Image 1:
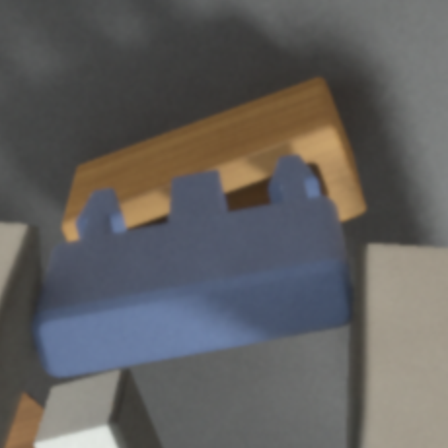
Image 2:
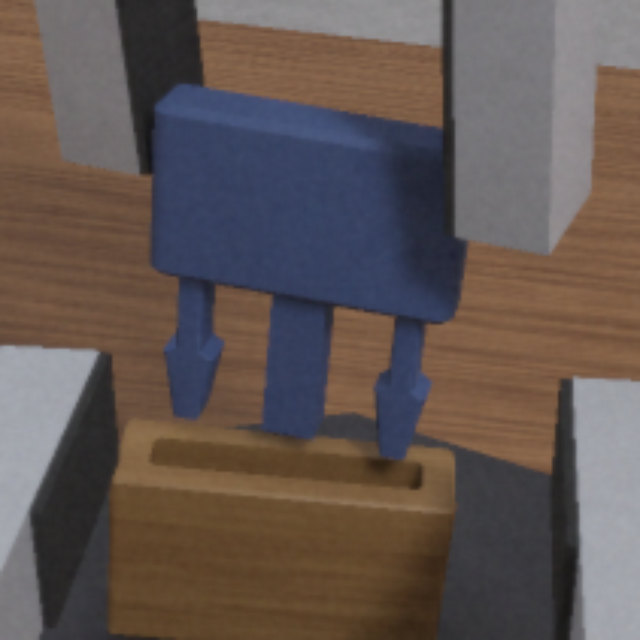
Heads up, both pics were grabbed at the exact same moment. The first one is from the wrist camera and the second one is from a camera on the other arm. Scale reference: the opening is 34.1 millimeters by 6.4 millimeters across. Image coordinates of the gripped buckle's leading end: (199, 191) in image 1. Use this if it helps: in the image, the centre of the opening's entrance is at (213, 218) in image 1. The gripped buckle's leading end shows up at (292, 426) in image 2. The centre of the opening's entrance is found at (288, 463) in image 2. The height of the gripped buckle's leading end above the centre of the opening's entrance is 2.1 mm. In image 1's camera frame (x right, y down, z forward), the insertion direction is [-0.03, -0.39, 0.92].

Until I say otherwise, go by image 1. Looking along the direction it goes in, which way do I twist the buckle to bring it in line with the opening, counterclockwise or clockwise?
Twist it 10° counterclockwise.
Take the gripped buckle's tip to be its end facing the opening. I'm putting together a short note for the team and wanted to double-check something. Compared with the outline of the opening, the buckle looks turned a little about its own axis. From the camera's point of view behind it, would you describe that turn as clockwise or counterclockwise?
Clockwise
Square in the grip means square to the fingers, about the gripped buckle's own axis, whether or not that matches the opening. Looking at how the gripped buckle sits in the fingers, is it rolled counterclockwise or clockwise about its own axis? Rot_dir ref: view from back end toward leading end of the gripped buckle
counterclockwise
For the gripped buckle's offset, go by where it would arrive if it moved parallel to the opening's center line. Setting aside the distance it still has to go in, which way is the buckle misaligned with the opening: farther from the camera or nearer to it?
Nearer
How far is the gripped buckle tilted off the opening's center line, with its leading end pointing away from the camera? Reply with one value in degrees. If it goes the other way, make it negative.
0
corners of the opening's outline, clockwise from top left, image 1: (96, 239), (316, 159), (331, 197), (113, 276)
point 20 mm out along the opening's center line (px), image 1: (212, 275)
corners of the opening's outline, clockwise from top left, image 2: (155, 437), (423, 462), (423, 490), (147, 464)
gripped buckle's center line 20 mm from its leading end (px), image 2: (304, 289)
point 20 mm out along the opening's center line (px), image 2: (300, 325)
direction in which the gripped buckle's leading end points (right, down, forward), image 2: [-0.11, 0.86, 0.49]
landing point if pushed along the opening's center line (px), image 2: (291, 440)
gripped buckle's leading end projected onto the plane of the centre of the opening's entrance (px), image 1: (199, 185)
